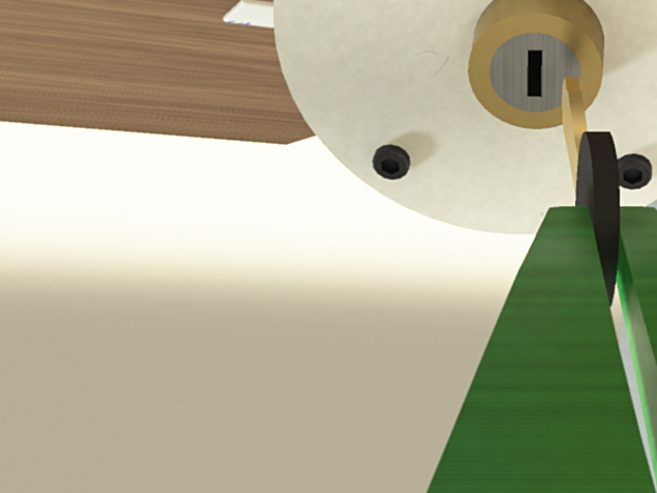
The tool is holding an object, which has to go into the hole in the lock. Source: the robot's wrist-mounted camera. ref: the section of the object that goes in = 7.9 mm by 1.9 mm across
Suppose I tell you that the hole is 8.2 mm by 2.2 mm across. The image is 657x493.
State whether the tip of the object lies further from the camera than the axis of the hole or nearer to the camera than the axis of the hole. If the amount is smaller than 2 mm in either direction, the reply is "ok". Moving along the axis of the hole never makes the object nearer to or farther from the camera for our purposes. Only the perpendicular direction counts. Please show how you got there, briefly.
Tip at (568, 91), hole at (534, 73)
Gap along the axis ≈ 4.8 mm
Pushed straight in, it lands at (570, 74)
Its miss has a component of 3.0 px nearer to the camera
Scale that way ≈ 5.71 px/mm
Offset = 3.0 / 5.71 = 0.5 mm
Final answer: ok
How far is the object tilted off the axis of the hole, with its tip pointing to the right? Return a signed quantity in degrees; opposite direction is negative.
-6
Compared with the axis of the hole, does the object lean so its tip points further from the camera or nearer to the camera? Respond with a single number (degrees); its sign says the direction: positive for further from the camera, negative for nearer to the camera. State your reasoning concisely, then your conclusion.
Tip at (568, 91)
50 mm back along its center line: (604, 262)
If it were straight, that would be at (546, 332)
The difference has a component of 67.4 px nearer to the camera
At about 6.38 px/mm, that's 67.4 / 6.38 = 10.6 mm
Its tail end leans asin(10.6 / 50) = 12° that way, so its tip points further from the camera
Final answer: 12
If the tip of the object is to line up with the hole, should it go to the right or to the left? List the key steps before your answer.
Tip at (568, 91), hole at (534, 73)
Gap along the axis ≈ 4.8 mm
Pushed straight in, it lands at (570, 74)
Its miss has a component of 35.4 px to the right
Scale that way ≈ 6.63 px/mm
Offset = 35.4 / 6.63 = 5.3 mm
Final answer: left
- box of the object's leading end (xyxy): [561, 84, 575, 99]
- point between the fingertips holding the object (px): (598, 225)
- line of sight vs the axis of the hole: 33°
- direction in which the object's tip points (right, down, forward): [0.02, -0.54, 0.84]
